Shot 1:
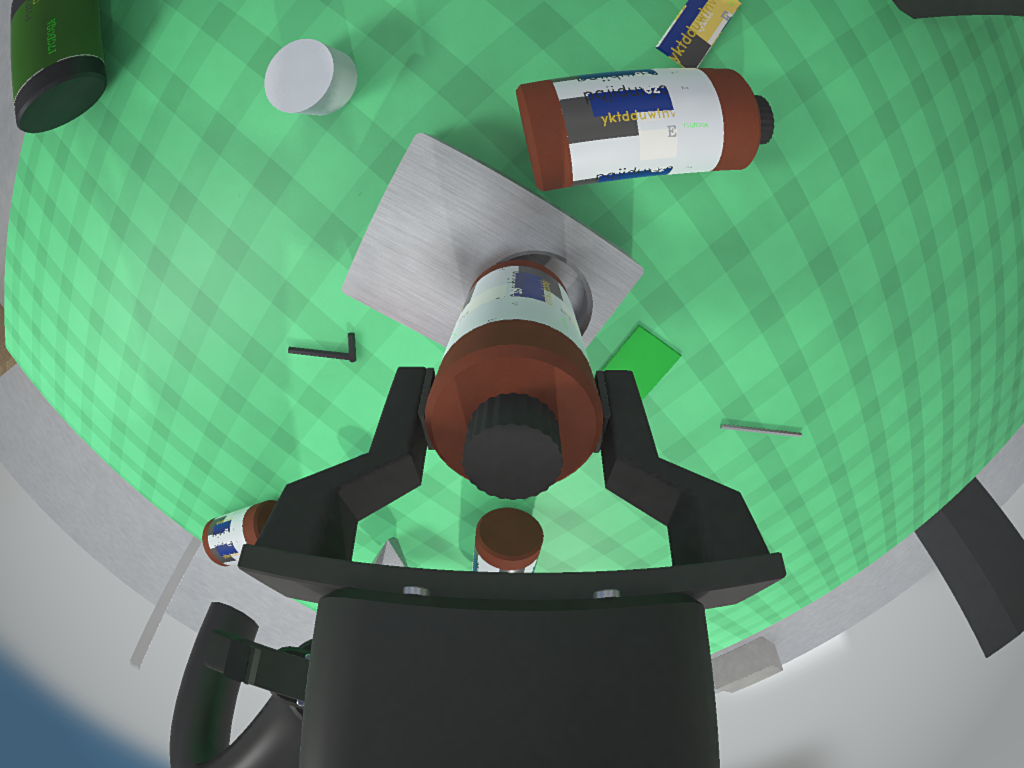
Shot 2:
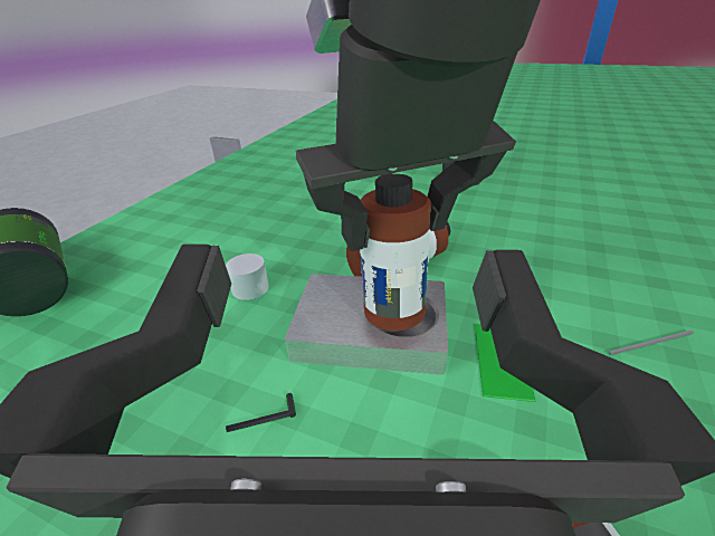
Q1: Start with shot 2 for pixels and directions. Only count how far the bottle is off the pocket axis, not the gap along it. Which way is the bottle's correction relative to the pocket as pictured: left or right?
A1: Right

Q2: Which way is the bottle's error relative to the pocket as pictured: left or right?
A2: Left

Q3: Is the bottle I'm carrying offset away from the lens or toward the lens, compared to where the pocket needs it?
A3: It's offset toward the lens.
